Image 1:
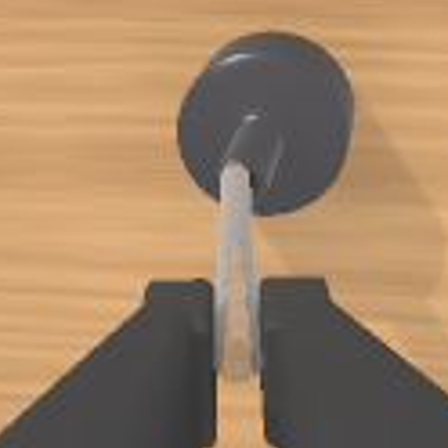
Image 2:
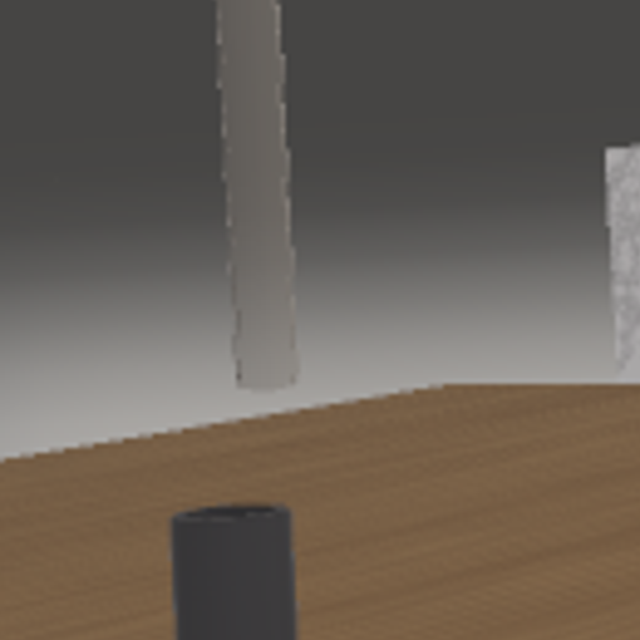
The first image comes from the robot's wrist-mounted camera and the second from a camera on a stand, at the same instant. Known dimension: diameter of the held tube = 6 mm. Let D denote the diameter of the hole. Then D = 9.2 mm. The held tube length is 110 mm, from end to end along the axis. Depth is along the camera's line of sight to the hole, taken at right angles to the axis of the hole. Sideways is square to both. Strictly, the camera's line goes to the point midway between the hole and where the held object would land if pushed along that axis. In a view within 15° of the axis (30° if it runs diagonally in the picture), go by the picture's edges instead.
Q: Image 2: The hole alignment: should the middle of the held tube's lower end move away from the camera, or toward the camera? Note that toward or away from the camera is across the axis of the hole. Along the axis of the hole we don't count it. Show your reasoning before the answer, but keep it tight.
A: Image 2: leading end at (267, 381), hole at (230, 511)
Image 1: leading end at (235, 177), hole at (239, 186)
Let g be the gap along the axis, d the offset away from image 2's camera, and s the offset to the right in image 2
s ≈ 4.2 mm
In image 2 it looks 12.1 mm out along the axis: 0.99 g + 0.12 d = 12.1
In image 1 it looks -1.3 mm out along the axis: 0.38 g + 0.84 d - 0.39 s = -1.3
Solving: g = 12.9 mm, d = -5.4 mm
Answer: Away

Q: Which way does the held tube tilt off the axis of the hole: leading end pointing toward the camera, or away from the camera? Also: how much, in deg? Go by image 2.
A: Away, 12°
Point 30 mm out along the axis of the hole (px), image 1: (216, 238)
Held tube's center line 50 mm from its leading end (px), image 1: (235, 238)
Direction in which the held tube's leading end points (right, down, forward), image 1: [-0.14, -0.39, 0.91]
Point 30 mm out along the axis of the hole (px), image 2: (215, 205)
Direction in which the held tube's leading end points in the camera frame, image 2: [0.03, 0.99, 0.15]
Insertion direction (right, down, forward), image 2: [0.06, 1.00, -0.06]
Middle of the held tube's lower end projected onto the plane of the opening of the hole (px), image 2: (273, 514)
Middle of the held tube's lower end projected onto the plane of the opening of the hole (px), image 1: (244, 158)

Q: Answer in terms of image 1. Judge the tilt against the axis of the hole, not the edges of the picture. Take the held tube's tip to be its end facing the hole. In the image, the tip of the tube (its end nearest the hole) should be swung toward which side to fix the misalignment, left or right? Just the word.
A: right

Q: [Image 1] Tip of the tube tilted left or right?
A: Left
